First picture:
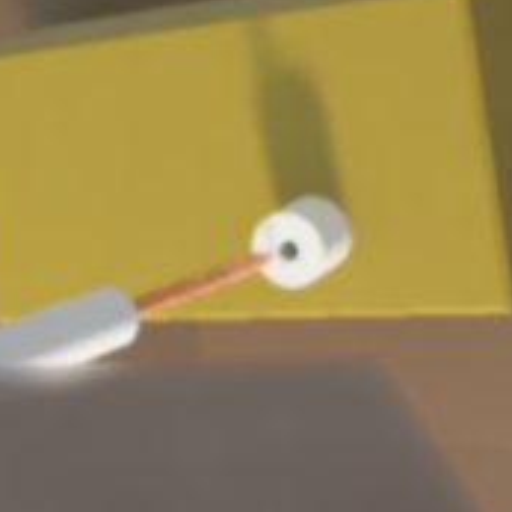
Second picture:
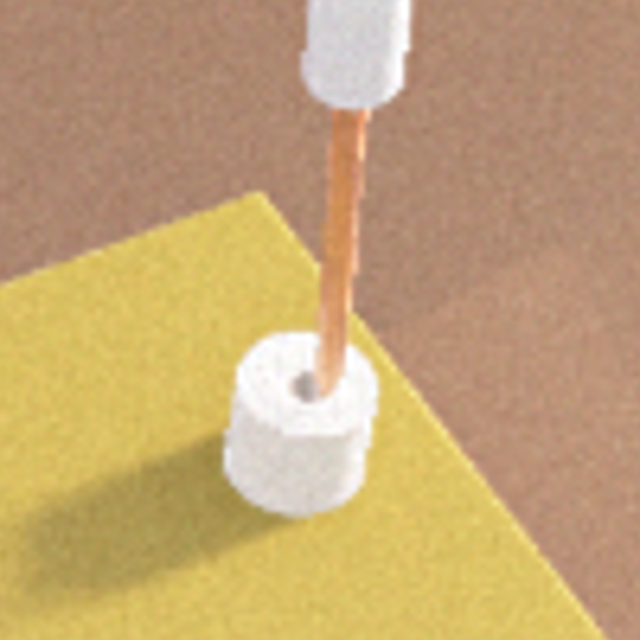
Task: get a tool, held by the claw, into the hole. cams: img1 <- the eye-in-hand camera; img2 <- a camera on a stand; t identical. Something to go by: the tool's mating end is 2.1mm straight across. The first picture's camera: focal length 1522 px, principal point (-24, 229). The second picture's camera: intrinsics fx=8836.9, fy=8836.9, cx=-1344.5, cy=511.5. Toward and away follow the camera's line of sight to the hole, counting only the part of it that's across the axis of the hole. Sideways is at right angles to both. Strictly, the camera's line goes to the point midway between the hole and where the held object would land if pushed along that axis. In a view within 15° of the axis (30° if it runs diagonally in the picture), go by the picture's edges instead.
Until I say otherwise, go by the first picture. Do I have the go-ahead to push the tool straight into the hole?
No. Swing the tool's rear end 6° down in the image, pivoting on its tip. Shift the tool 0.18 cm toward the camera. Then guide it straight in.
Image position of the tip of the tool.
(273, 254)
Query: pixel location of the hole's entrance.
(287, 250)
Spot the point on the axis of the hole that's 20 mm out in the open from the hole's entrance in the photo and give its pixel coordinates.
(208, 301)
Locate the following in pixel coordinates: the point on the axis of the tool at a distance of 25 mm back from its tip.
(161, 297)
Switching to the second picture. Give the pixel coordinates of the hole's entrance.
(307, 384)
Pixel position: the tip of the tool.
(326, 399)
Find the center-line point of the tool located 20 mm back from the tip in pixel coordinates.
(342, 212)
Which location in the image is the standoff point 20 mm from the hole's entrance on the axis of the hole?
(343, 179)
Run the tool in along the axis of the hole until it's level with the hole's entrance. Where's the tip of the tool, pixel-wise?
(326, 401)
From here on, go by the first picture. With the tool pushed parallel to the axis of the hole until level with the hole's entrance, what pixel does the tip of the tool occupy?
(274, 254)
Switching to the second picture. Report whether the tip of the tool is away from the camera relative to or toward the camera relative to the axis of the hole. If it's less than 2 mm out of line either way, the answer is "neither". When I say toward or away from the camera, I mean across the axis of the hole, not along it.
neither
